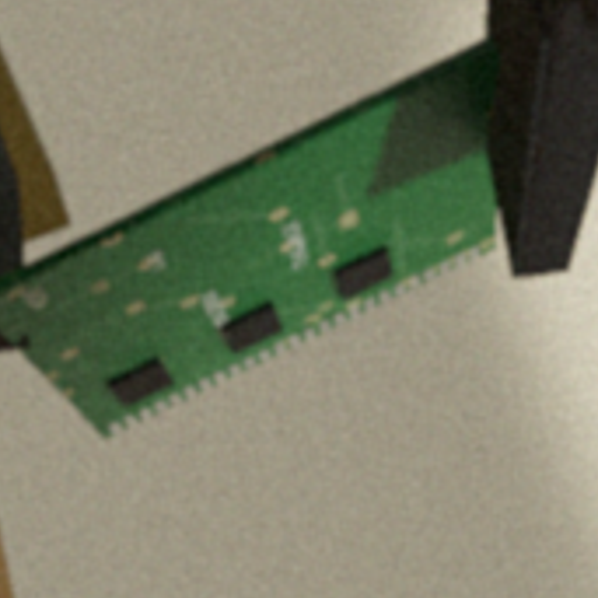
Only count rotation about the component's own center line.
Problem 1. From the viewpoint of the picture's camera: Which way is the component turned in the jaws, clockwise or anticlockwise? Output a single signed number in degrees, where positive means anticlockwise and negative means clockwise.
17

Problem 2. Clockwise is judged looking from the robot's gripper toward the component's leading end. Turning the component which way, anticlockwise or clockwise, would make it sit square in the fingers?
Clockwise

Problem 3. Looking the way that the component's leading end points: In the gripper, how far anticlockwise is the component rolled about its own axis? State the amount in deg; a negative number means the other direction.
17

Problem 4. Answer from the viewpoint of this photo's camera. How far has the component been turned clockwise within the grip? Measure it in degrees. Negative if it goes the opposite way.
-17
